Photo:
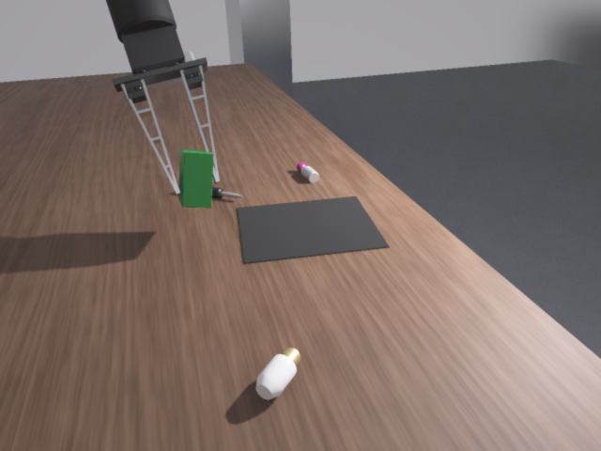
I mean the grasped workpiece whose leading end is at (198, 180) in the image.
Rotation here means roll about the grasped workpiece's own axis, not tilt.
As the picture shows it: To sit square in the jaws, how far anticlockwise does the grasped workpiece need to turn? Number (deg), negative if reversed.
19
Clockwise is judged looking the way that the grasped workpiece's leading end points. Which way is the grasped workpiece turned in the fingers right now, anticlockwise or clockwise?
Anticlockwise
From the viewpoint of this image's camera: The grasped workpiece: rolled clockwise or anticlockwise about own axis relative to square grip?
Clockwise
